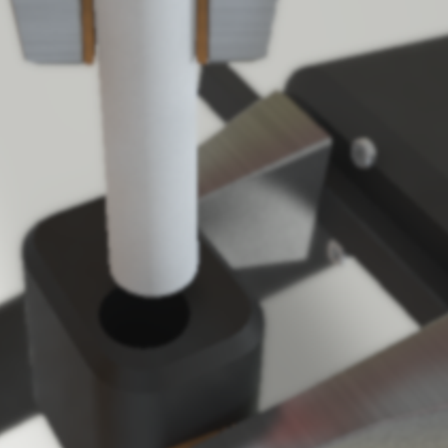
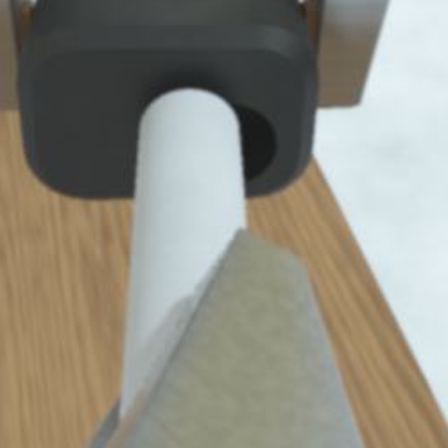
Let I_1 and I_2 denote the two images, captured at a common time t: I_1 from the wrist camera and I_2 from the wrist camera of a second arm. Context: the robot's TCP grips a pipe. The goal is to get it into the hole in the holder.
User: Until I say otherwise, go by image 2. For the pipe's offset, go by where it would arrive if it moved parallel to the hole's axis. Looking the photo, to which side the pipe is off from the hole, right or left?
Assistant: Left

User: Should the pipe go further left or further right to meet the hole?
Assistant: right

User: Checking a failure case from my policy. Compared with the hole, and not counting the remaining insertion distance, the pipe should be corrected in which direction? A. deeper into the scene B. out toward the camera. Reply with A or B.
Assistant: A

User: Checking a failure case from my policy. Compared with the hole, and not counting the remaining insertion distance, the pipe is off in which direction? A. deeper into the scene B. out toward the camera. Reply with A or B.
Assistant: B
